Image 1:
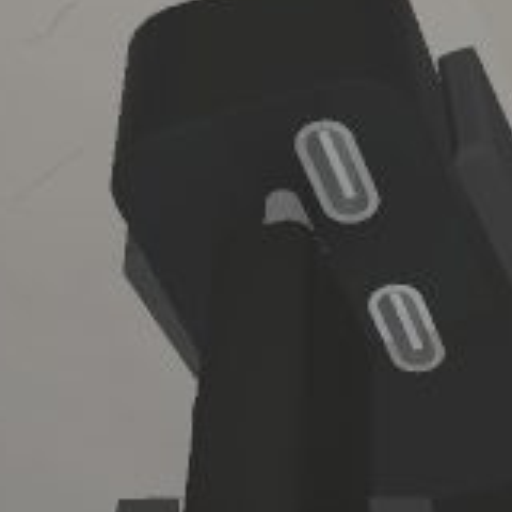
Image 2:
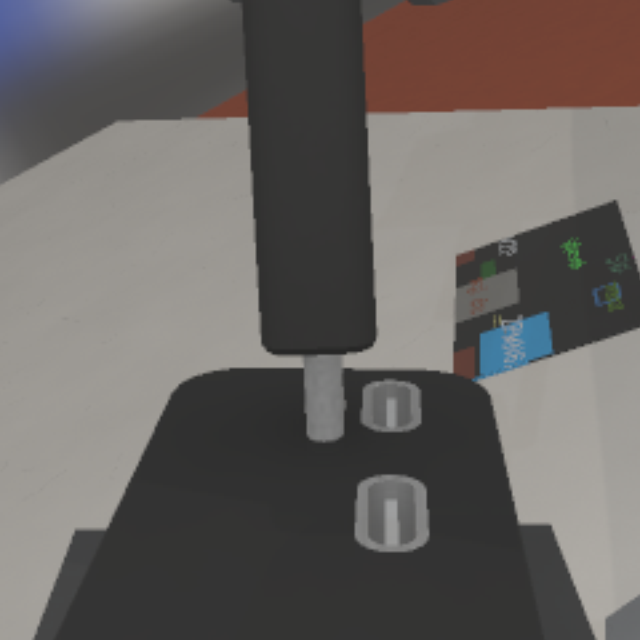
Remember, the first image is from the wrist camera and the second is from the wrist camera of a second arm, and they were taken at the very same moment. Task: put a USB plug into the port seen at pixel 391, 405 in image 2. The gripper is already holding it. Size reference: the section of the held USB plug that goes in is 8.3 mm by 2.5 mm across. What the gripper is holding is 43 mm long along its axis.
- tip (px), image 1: [297, 228]
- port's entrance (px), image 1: [337, 172]
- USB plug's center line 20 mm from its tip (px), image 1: [287, 445]
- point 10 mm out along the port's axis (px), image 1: [343, 270]
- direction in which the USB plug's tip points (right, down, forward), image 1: [0.05, -0.54, 0.84]
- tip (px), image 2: [326, 421]
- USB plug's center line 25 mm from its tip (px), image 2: [308, 65]
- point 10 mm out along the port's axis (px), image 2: [391, 271]
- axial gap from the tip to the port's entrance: 0.3 mm
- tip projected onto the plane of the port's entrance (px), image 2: [326, 425]
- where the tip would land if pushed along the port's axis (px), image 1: [297, 226]
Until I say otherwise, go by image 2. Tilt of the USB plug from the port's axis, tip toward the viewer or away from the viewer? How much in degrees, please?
toward, 1 deg
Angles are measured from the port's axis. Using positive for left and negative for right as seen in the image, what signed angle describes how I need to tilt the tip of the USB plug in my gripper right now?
3°
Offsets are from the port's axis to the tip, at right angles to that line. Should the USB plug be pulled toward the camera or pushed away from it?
pushed
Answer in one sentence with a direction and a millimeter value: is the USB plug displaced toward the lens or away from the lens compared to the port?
It is displaced 3.8 mm toward the lens.
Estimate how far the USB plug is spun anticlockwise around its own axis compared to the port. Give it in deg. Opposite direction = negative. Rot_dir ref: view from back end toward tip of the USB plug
2
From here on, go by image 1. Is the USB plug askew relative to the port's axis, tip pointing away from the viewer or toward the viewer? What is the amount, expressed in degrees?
0 deg
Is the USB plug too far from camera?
Yes
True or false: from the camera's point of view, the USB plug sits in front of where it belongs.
False
